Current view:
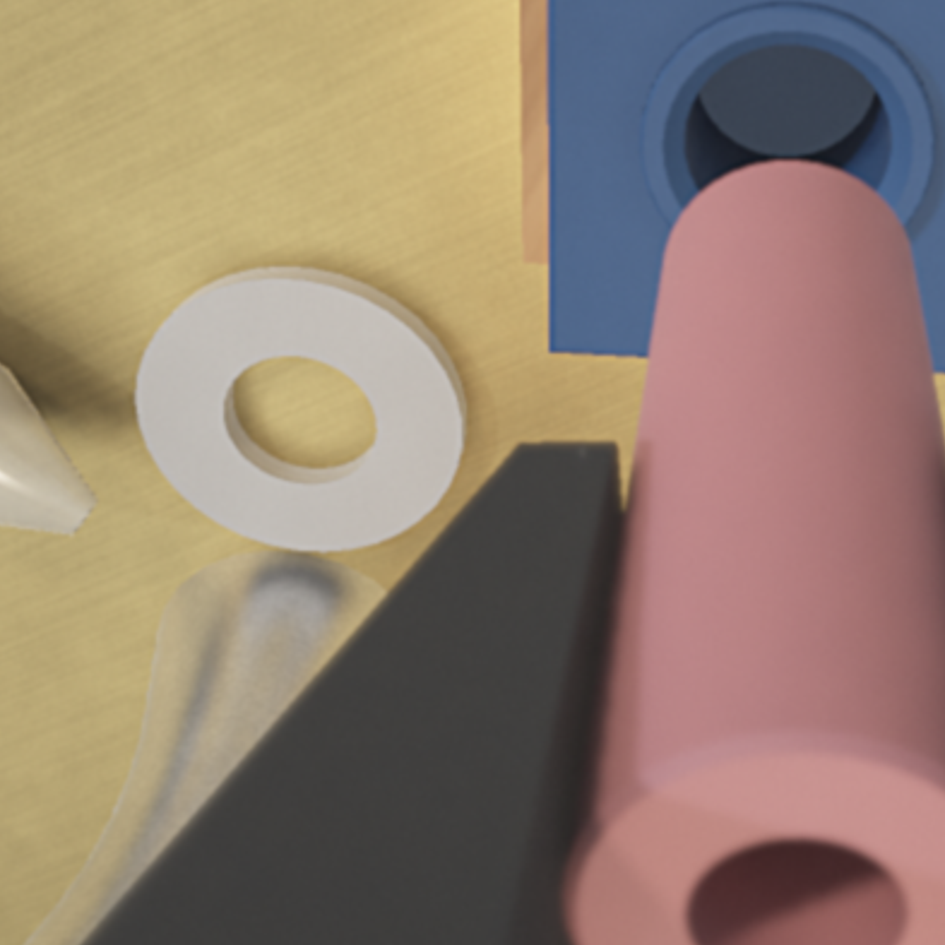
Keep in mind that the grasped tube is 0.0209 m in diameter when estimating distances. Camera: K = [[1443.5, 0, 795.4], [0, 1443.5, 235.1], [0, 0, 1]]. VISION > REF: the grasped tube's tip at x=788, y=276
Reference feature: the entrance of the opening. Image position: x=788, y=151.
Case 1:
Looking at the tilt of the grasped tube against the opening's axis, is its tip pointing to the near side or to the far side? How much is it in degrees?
0°
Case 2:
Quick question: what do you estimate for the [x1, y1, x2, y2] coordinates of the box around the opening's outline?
[683, 51, 893, 245]
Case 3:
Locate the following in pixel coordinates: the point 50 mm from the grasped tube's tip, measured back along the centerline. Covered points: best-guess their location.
x=794, y=714
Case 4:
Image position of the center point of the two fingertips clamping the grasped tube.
x=791, y=515
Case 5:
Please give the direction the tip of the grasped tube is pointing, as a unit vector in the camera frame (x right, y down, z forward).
[-0.01, -0.43, 0.90]
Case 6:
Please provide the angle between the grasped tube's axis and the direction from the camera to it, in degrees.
27°
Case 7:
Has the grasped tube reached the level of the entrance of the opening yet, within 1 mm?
No
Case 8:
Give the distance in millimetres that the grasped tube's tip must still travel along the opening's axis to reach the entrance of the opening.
27.5 mm
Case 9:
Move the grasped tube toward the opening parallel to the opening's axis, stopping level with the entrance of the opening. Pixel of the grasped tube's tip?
x=786, y=151
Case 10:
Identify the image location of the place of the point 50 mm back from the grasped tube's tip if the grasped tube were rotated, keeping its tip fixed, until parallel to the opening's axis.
x=794, y=712
